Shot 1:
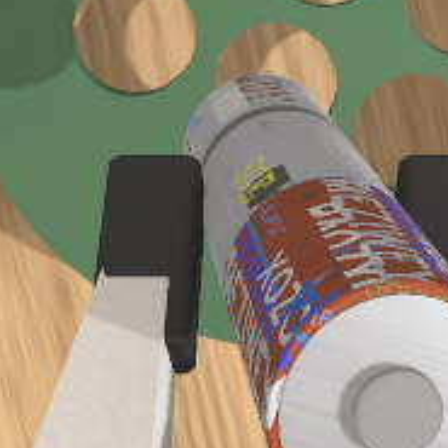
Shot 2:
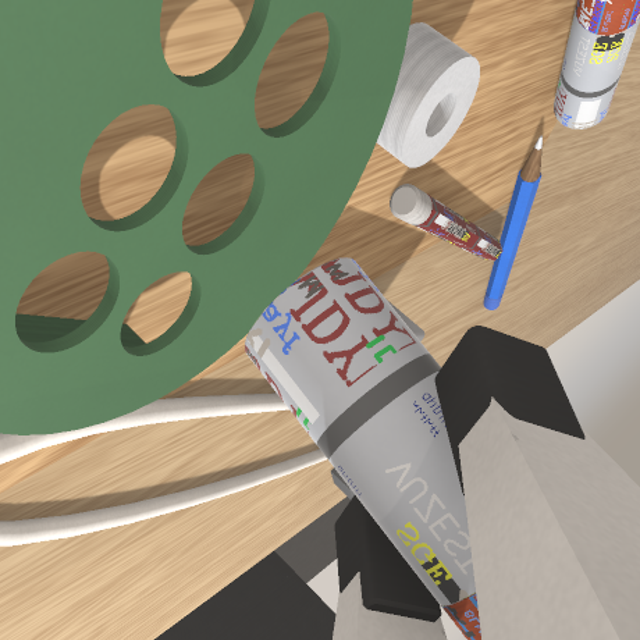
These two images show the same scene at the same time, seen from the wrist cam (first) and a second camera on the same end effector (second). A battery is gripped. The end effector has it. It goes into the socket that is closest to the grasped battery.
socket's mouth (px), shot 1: (274, 85)
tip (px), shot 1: (257, 145)
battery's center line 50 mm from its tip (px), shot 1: (347, 317)
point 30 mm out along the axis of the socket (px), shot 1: (267, 139)
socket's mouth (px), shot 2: (137, 172)
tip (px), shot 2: (299, 307)
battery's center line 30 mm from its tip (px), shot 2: (442, 488)
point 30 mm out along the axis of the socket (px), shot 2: (280, 300)
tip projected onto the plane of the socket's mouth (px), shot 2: (138, 164)
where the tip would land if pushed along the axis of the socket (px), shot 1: (267, 84)
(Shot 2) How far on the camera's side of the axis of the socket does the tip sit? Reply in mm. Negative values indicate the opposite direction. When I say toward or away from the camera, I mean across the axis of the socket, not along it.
0.6
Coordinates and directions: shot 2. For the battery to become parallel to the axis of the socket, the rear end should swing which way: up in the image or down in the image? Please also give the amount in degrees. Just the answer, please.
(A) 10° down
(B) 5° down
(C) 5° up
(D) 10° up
D
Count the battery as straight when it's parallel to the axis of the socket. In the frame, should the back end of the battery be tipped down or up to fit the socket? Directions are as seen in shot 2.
up
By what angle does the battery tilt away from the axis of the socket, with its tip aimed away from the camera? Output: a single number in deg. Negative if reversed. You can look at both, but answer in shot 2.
-6
